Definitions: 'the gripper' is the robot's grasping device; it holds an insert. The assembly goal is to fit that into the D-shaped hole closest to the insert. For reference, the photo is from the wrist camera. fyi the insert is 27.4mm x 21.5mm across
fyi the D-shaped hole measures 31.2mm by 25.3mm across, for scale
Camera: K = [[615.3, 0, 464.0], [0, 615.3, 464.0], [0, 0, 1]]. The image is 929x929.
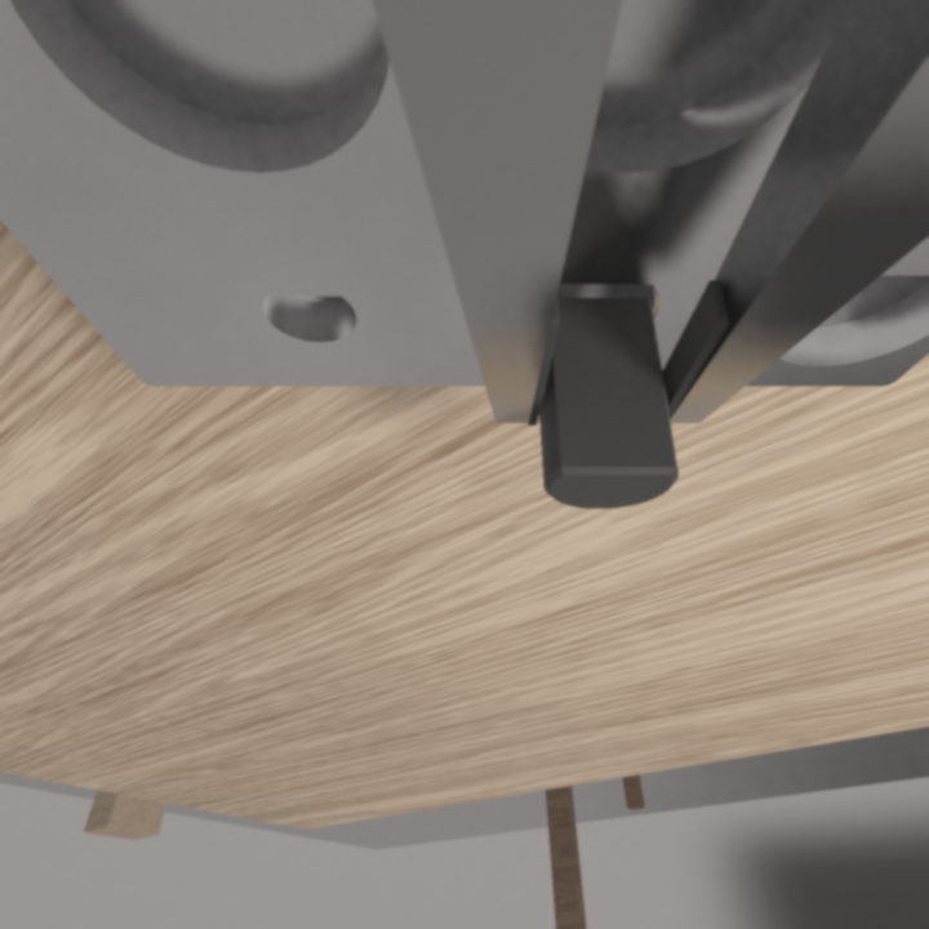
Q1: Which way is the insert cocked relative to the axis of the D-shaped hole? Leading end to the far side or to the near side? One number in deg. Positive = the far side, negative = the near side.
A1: 0
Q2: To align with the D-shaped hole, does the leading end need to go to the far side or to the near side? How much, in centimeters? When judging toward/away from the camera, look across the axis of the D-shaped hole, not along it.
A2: 0.15 cm to the far side
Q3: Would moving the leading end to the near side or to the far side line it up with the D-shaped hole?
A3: far side
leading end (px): [591, 316]
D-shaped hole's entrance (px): [588, 314]
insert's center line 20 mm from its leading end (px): [599, 388]
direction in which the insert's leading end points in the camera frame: [0.00, -0.91, 0.42]
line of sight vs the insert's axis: 53°
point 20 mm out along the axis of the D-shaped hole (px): [595, 386]
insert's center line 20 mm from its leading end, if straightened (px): [599, 388]
